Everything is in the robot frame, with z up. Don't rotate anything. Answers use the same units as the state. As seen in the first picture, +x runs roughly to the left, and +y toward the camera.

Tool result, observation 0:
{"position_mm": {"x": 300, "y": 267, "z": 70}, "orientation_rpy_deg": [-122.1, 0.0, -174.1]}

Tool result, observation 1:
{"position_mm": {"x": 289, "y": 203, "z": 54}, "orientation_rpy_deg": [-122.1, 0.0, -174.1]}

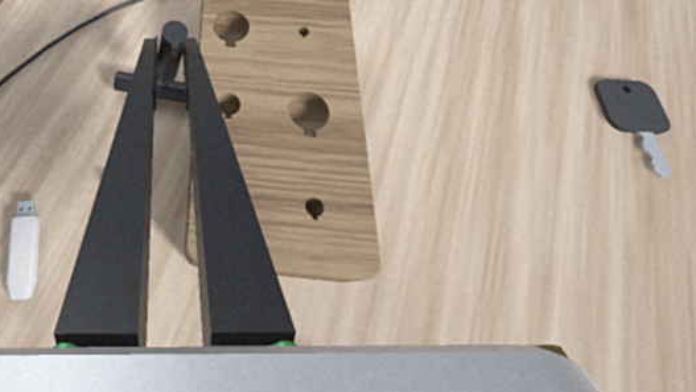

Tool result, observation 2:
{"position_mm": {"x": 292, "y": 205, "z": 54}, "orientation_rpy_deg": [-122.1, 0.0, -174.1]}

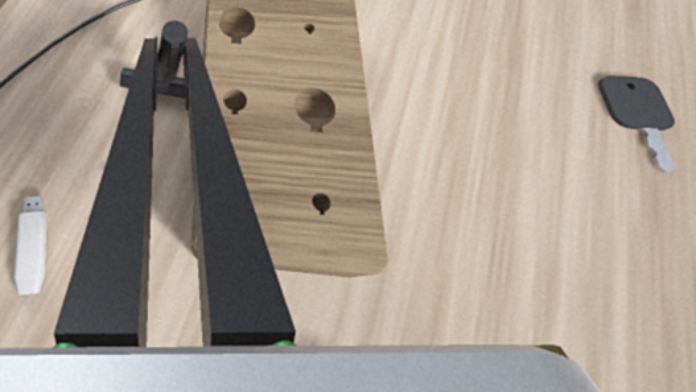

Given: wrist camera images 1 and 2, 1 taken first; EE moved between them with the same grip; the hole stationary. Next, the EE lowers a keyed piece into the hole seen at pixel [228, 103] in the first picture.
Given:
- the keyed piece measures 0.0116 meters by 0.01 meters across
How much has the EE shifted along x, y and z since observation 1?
{"x": 3, "y": 2, "z": 0}
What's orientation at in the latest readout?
[-122.1, 0.0, -174.1]
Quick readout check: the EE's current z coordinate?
54
